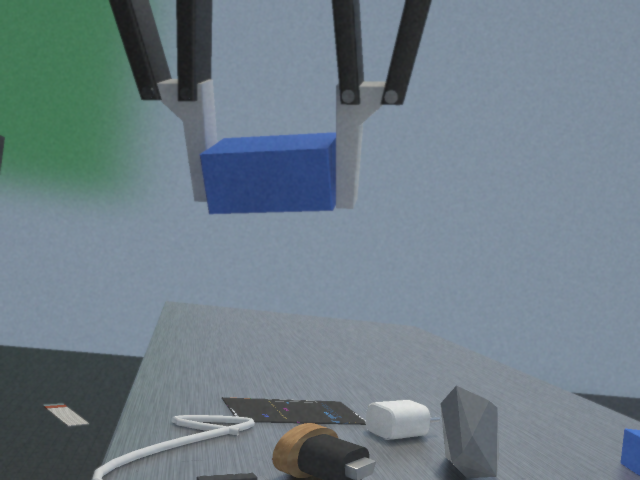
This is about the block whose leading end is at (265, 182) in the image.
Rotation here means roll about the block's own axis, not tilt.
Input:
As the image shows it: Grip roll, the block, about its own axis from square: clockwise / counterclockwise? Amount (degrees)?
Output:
5° counterclockwise
